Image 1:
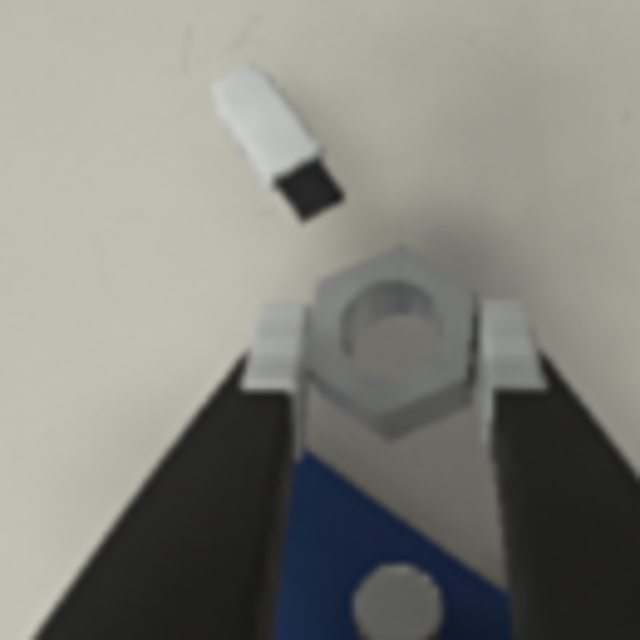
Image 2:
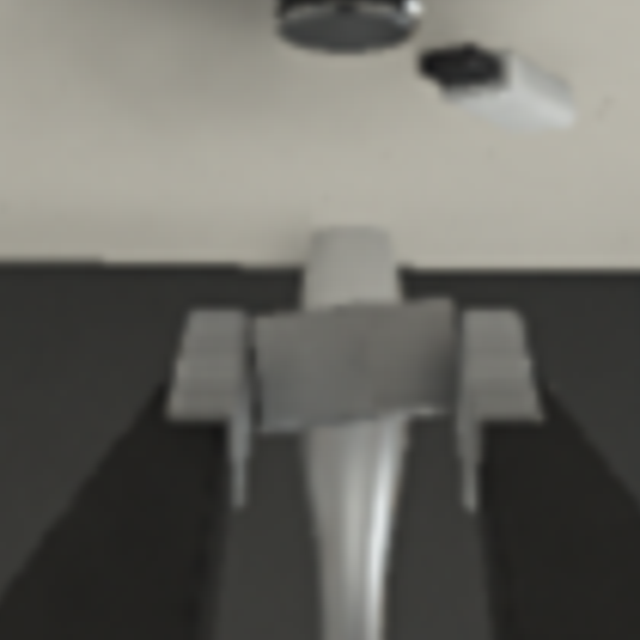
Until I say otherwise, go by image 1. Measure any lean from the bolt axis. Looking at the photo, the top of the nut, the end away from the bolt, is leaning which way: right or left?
left
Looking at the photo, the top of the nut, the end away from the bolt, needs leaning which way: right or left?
right
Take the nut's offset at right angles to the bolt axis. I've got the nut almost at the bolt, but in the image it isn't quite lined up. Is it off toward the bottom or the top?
top
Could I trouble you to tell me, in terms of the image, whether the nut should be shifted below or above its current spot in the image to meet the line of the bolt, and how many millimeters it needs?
Below, 37 mm
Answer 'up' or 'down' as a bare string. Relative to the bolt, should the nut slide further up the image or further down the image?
down
